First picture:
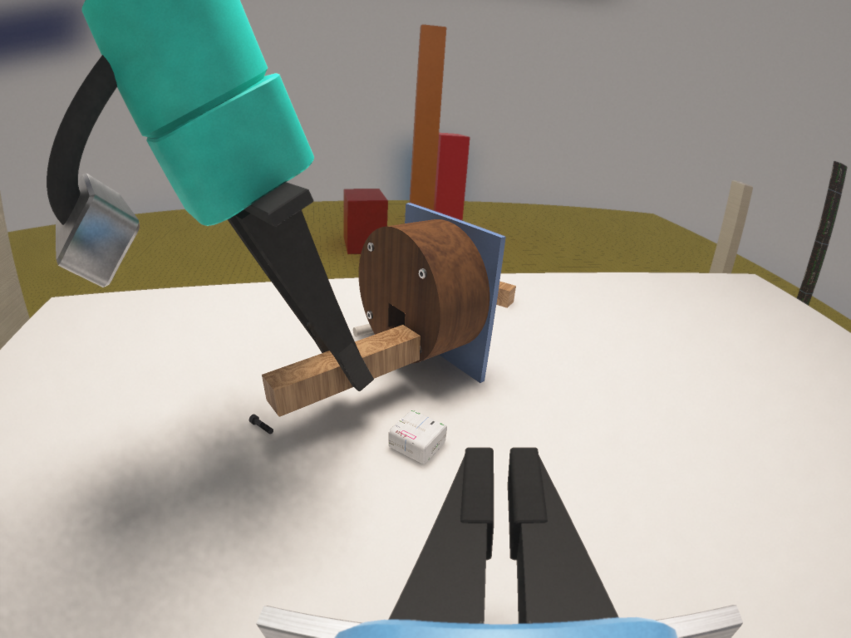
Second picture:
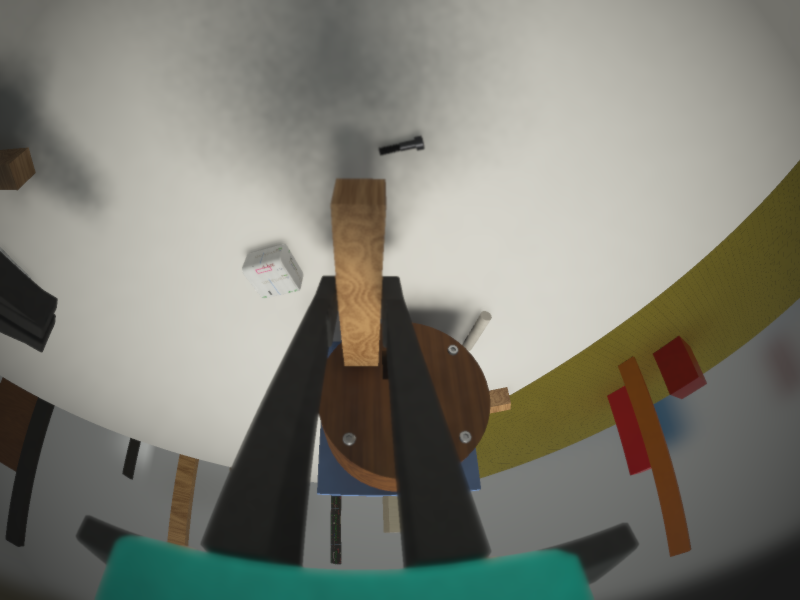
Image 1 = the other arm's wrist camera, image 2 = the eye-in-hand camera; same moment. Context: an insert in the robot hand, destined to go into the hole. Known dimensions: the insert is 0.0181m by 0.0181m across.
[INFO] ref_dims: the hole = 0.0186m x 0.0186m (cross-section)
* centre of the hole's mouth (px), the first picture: [396, 320]
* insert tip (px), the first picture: [411, 342]
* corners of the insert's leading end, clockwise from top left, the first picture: [403, 324], [420, 335], [419, 359], [402, 348]
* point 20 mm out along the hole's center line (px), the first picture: [371, 328]
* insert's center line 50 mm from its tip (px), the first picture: [346, 367]
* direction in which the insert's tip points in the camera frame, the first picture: [0.76, -0.27, 0.59]
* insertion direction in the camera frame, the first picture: [0.78, -0.24, 0.58]
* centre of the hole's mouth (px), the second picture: [398, 364]
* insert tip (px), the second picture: [361, 352]
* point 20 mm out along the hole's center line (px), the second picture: [402, 345]
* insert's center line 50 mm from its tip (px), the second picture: [360, 290]
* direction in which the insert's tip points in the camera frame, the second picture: [-0.08, 0.67, 0.74]
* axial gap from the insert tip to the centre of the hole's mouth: 2.5 mm
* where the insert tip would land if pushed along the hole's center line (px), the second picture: [361, 354]
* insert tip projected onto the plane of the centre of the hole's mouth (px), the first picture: [414, 341]
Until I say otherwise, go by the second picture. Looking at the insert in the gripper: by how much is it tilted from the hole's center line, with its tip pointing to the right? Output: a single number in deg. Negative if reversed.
+2
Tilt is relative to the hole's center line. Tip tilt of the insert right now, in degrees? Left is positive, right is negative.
-2°
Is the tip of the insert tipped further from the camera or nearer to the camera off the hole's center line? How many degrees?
nearer, 1 deg
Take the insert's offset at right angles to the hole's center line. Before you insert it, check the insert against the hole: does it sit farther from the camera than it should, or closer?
Farther
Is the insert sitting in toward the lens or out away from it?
out
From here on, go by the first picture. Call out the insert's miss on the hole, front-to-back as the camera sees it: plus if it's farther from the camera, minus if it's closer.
-13.7 mm
